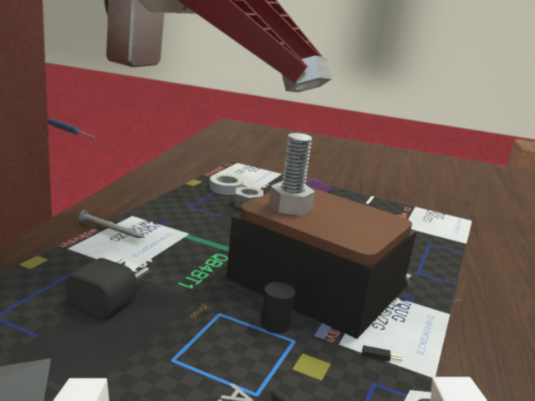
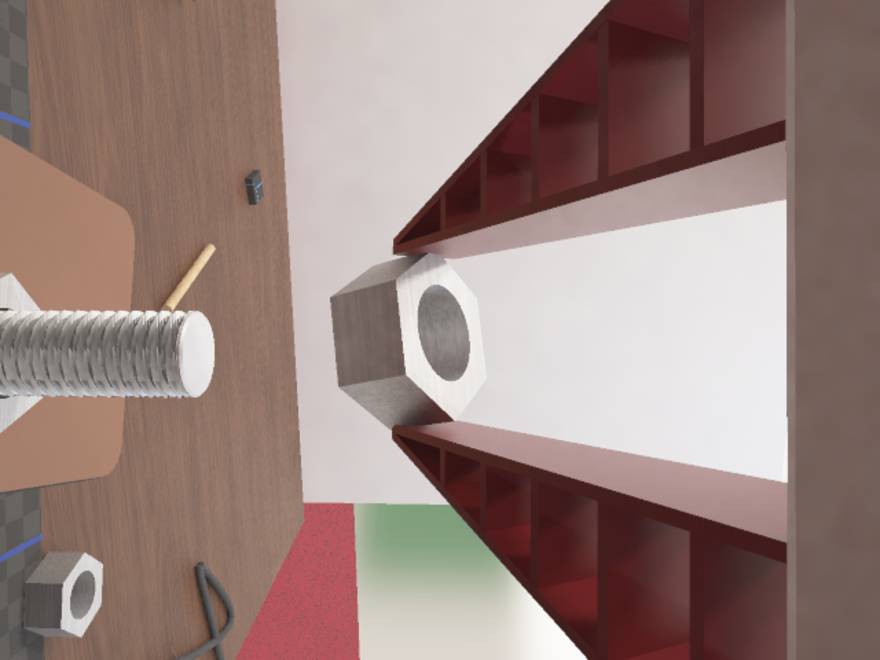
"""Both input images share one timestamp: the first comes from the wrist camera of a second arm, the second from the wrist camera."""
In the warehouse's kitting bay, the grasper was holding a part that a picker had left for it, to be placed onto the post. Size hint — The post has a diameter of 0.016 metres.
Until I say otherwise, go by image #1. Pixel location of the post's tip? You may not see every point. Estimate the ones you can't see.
(300, 136)

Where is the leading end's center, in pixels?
(308, 85)

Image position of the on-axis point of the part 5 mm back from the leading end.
(307, 77)

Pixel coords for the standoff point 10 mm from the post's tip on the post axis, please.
(302, 120)

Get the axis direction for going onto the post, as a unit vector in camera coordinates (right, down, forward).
[-0.11, 0.92, 0.36]

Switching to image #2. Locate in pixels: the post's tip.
(199, 354)

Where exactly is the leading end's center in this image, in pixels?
(380, 346)

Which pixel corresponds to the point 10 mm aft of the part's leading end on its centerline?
(427, 336)

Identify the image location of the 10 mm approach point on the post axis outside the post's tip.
(254, 354)

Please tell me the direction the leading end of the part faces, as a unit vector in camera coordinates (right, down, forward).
[-0.84, 0.18, 0.51]

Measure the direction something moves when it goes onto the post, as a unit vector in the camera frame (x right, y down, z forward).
[-1.00, 0.00, 0.05]

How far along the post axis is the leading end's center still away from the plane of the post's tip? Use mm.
32 mm

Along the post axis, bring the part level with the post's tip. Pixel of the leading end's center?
(201, 345)

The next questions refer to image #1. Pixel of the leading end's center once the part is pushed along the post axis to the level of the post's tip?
(301, 136)

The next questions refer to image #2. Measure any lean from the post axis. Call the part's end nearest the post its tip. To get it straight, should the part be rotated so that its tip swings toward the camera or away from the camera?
Toward the camera

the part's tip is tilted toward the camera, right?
no

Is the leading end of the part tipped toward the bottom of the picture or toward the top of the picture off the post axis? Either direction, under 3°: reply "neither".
Down

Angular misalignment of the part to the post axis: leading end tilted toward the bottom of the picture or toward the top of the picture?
Down

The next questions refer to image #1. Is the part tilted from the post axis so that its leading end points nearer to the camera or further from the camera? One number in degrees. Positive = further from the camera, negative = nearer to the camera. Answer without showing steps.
-22

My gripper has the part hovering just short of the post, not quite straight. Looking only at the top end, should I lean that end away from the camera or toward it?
Toward the camera.

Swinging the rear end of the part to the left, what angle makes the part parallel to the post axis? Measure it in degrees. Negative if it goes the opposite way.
-21

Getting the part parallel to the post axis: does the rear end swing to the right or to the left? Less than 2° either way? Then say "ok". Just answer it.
Right
